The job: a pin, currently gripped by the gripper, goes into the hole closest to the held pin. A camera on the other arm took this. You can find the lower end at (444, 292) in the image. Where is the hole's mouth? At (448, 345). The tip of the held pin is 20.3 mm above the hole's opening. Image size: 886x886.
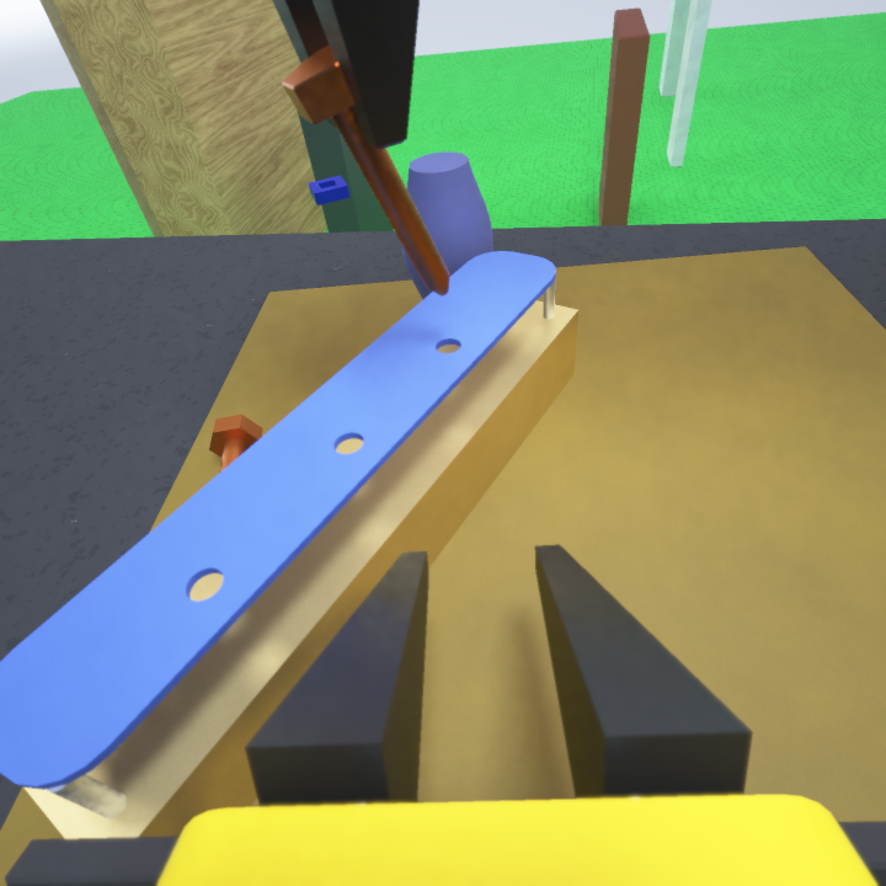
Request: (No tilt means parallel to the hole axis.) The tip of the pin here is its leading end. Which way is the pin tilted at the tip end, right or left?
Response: Right
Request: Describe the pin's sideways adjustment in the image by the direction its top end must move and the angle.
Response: Right, 18°
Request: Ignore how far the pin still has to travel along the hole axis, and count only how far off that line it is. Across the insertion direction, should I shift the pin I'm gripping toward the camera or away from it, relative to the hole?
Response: I should shift it toward the camera.
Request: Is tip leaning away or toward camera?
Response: away
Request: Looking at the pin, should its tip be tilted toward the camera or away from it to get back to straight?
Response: toward
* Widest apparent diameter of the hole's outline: 26 px
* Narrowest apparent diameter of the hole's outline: 15 px
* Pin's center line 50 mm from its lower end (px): (368, 150)
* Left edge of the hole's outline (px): (435, 347)
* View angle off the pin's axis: 57°
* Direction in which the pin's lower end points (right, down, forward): [0.41, 0.57, 0.71]
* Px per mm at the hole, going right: 2.8
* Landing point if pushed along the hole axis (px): (450, 343)
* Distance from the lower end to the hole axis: 1.7 mm
